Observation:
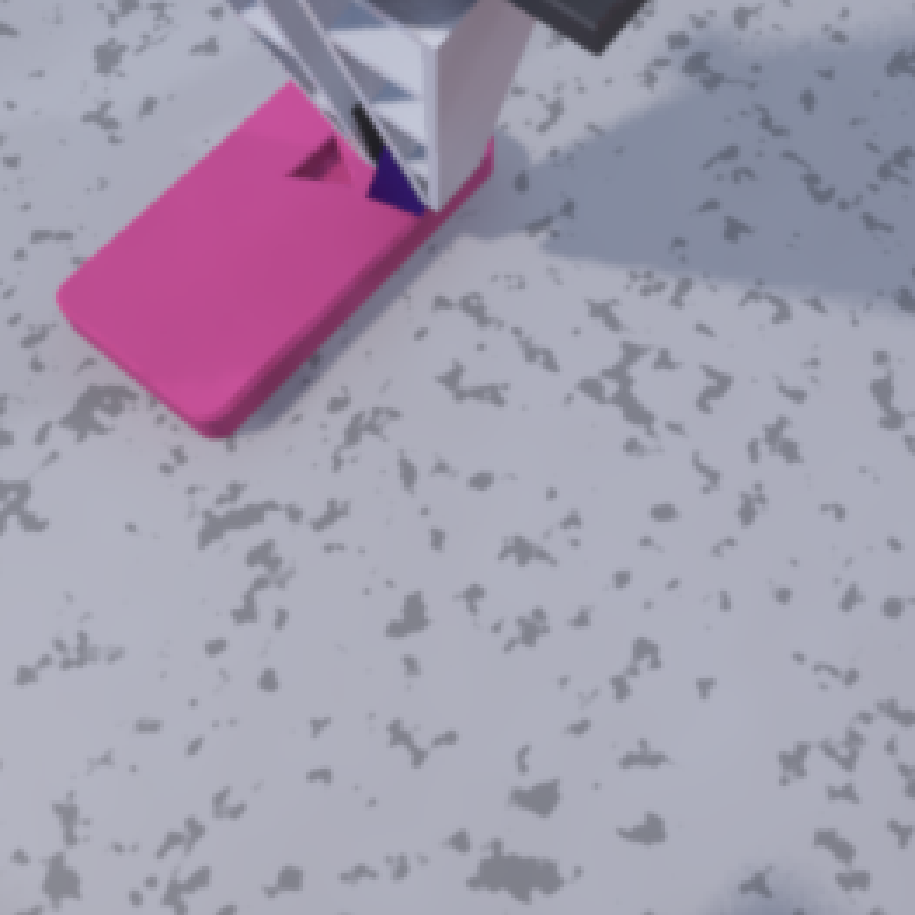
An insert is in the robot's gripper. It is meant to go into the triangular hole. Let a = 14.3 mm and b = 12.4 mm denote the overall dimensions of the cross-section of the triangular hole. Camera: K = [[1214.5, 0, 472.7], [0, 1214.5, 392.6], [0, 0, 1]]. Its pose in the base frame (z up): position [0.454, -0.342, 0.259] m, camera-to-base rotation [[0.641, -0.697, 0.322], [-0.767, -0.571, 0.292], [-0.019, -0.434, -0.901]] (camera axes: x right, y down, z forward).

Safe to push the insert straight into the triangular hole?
Not yet. Swing the insert's tail end 20.4 deg left and 3.0 deg to the near side, pivoting on its tip. Move the insert 13.4 mm left and 14.7 mm to the far side. Then push it straight in.
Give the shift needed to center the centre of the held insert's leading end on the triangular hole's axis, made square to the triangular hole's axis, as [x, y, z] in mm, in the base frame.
[-0.8, 19.9, 0.0]
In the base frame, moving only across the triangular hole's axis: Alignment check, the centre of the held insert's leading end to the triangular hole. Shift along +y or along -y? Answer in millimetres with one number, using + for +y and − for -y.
19.9
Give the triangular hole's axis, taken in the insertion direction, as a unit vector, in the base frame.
[0.00, 0.00, -1.00]
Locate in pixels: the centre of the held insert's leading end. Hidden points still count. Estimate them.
(396, 196)
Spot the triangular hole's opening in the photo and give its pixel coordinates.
(325, 163)
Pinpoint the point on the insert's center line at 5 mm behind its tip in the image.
(402, 181)
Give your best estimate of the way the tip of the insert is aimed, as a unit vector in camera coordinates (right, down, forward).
[-0.32, 0.51, 0.80]
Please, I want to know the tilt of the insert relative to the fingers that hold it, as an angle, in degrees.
29.7 deg
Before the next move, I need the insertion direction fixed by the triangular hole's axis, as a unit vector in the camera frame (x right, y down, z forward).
[0.02, 0.43, 0.90]
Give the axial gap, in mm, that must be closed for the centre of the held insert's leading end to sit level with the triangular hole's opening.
4.9 mm
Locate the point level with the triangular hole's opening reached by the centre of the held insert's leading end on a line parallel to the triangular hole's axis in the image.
(398, 210)
